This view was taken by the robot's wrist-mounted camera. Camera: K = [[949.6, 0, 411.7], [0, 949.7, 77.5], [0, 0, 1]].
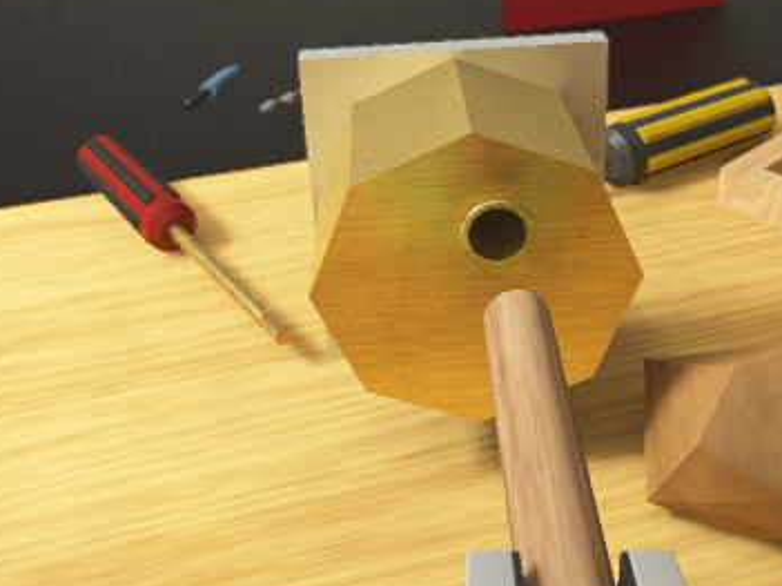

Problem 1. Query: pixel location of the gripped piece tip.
(516, 318)

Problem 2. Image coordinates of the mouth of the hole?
(497, 234)

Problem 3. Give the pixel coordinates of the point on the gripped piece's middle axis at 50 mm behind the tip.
(559, 550)

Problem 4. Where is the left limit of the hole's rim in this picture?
(468, 241)

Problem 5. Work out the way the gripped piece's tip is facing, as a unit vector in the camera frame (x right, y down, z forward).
[0.00, -0.33, 0.94]

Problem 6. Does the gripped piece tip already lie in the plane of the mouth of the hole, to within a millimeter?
No

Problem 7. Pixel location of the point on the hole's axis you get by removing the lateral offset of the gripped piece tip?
(516, 311)

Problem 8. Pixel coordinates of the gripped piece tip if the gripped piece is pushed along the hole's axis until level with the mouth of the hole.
(498, 241)

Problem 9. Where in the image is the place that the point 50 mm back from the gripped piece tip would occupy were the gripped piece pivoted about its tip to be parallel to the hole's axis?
(574, 558)

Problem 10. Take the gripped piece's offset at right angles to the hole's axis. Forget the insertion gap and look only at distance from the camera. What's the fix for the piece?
Move it toward the camera.

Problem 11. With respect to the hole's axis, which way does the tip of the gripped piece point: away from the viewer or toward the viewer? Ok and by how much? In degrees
Away, 2 deg

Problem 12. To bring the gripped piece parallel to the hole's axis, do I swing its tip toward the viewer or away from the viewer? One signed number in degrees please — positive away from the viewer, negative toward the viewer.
-2
